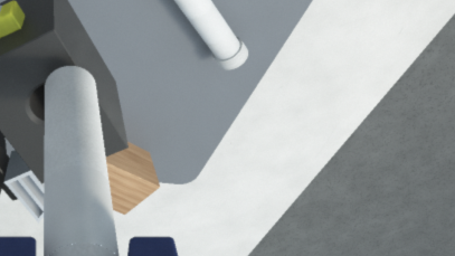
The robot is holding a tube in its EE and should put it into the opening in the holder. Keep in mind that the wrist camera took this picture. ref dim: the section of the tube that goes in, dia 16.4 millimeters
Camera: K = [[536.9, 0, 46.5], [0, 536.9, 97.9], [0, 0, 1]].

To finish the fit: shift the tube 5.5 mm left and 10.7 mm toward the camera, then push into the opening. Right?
Not yet. That move goes the wrong way. Move the tube 5.5 mm left and 10.7 mm away from the camera. Then guide it straight in.
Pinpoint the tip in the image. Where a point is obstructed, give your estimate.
(70, 85)
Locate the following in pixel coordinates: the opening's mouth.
(54, 105)
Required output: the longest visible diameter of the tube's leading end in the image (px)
46 px
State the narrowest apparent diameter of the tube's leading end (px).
38 px
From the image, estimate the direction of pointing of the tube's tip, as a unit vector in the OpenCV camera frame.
[0.00, -0.57, 0.82]
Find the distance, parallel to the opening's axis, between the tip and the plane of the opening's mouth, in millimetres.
4.4 mm
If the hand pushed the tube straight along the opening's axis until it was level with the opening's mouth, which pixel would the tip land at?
(69, 78)
